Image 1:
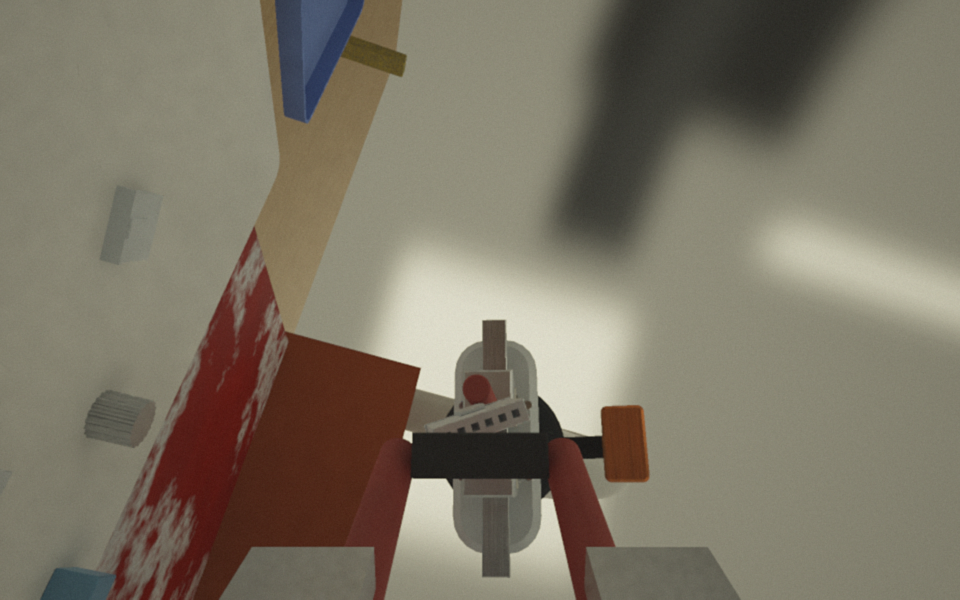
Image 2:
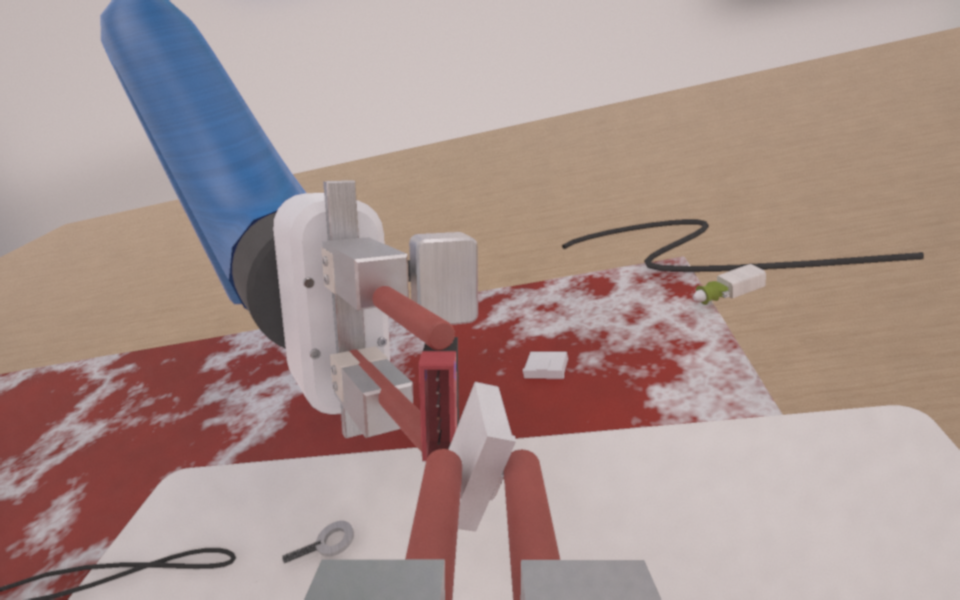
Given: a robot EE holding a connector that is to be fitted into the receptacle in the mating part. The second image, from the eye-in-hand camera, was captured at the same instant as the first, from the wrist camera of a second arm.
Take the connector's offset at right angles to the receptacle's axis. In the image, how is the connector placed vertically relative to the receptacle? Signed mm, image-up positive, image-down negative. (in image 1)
+10 mm
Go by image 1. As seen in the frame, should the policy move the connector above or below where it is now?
Below
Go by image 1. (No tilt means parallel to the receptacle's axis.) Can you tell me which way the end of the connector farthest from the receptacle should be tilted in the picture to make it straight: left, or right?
Right
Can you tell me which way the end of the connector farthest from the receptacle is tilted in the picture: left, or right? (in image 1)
Left
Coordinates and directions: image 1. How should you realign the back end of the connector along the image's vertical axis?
Tilt it down
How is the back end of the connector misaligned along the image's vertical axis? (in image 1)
Tilted up
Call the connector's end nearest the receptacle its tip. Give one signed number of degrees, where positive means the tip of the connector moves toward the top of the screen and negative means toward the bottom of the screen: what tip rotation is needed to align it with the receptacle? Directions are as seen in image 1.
7.8
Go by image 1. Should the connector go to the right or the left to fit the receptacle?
It should go to the left.
